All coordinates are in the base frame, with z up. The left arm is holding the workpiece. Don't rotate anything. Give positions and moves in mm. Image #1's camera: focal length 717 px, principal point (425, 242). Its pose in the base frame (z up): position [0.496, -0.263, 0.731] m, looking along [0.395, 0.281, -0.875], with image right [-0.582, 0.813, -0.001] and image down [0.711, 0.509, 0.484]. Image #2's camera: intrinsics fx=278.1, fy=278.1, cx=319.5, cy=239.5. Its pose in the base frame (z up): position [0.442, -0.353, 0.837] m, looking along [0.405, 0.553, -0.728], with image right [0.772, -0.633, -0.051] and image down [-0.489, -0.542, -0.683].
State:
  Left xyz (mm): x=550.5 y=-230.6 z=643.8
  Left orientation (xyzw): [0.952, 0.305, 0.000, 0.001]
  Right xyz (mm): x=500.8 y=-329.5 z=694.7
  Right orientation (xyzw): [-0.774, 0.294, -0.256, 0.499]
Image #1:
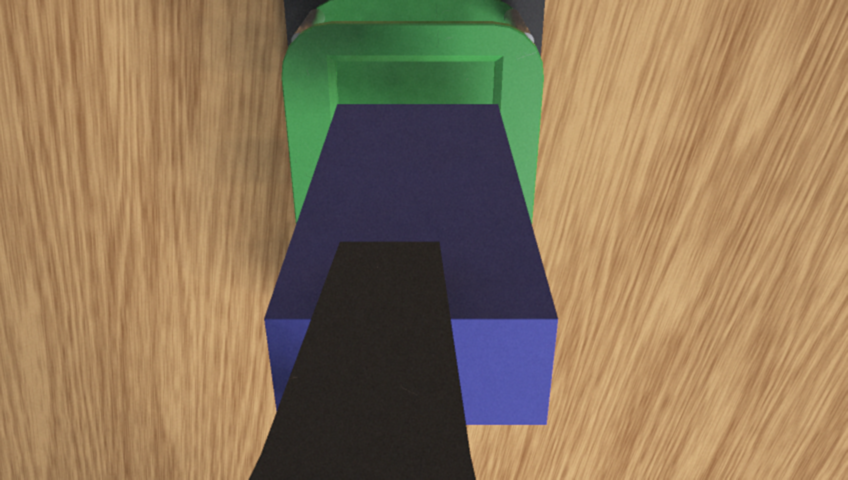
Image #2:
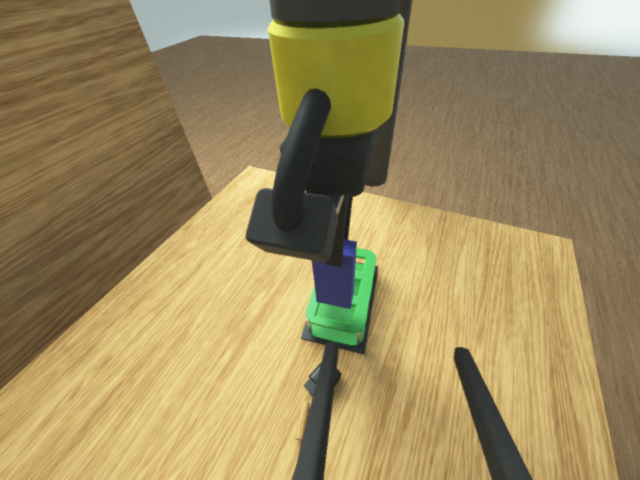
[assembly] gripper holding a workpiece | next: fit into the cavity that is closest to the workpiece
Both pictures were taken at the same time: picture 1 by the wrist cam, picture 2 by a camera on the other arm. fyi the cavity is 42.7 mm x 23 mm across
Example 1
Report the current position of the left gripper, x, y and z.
x=550.5 y=-230.6 z=643.8
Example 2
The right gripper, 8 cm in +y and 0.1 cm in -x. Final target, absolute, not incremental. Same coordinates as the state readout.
x=499.8 y=-249.5 z=694.7
